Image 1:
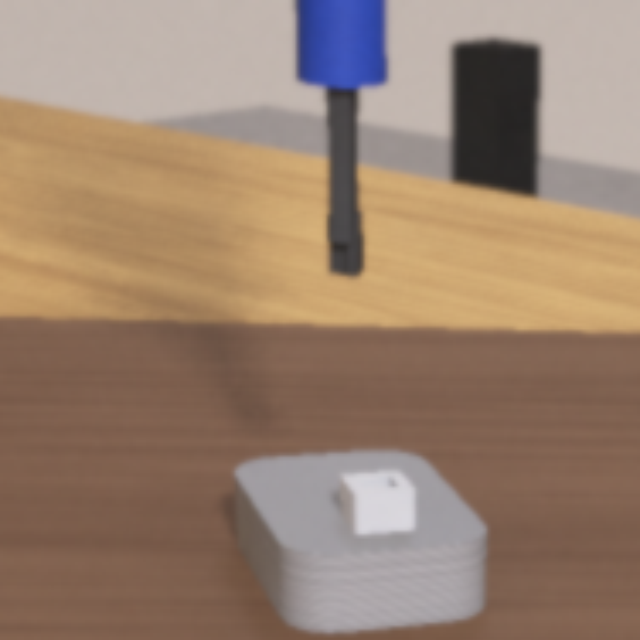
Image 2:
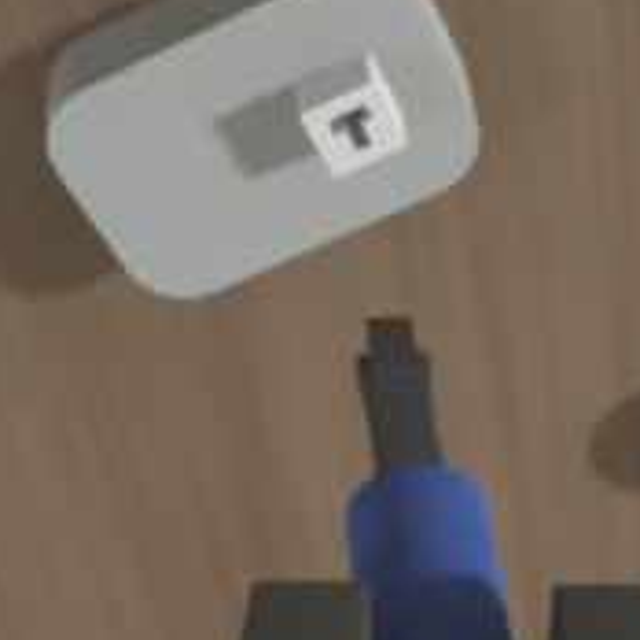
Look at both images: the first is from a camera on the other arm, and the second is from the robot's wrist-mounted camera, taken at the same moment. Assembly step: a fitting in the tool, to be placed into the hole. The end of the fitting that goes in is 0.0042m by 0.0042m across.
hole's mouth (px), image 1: (377, 482)
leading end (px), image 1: (345, 273)
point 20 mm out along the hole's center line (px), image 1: (376, 341)
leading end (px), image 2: (388, 333)
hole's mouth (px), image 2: (354, 130)
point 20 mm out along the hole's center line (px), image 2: (371, 243)
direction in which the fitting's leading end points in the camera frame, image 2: [-0.10, -0.70, 0.70]
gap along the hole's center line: 29.0 mm
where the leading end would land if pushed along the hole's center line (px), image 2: (362, 163)
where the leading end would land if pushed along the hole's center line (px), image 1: (348, 482)
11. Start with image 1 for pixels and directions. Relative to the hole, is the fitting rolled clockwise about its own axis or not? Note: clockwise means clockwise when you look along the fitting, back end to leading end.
yes
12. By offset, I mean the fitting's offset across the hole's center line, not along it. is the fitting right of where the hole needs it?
no
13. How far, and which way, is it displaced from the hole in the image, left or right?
4.1 mm left
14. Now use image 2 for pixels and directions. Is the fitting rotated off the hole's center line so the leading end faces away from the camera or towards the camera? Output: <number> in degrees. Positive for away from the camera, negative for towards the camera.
0
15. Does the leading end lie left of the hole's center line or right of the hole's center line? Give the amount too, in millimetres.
0.3 mm right
